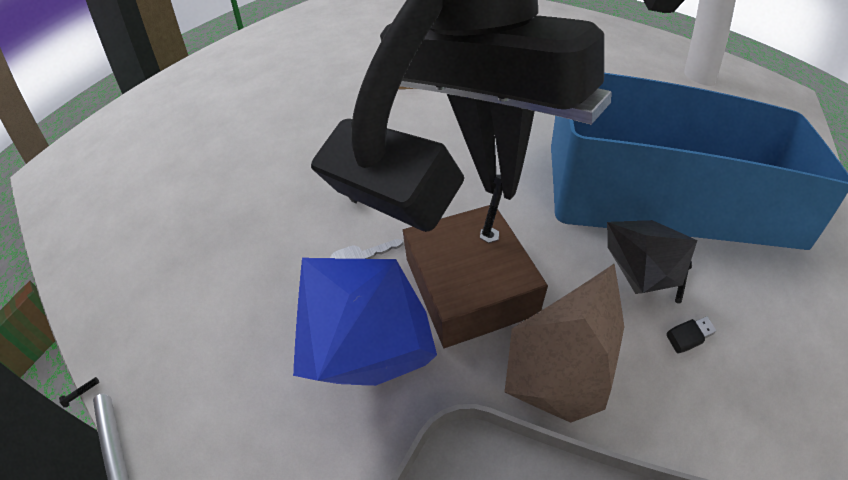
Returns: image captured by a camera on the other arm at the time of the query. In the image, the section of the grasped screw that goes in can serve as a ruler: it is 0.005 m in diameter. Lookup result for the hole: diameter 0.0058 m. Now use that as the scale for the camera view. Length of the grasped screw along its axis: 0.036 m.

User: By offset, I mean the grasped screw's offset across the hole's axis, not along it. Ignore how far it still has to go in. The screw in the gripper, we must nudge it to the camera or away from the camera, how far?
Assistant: Away from the camera, 4.2 mm.
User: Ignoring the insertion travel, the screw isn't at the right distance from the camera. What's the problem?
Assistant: It's too close to the camera.
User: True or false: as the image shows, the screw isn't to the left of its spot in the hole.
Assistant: False
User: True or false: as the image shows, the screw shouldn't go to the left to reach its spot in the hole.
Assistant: True
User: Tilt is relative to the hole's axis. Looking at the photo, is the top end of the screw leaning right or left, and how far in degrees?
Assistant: Right, 11.3°
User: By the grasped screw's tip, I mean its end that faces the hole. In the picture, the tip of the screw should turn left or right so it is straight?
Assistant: right
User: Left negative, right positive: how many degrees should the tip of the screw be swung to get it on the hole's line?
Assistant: 11.3°
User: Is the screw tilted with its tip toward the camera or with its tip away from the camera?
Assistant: It's tilted 18.4° with its tip toward the camera.
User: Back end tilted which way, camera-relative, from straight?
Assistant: Away from the camera.
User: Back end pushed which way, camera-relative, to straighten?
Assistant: Toward the camera.
